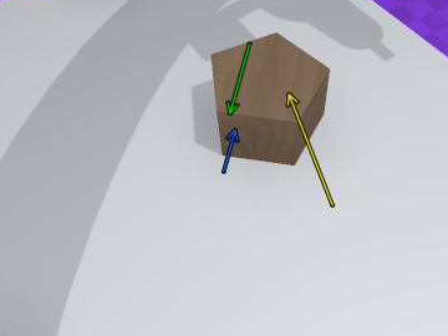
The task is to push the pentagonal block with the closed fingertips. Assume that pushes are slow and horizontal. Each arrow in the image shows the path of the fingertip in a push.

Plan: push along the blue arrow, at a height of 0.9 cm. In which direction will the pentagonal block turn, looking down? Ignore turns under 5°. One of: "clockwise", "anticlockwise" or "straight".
clockwise
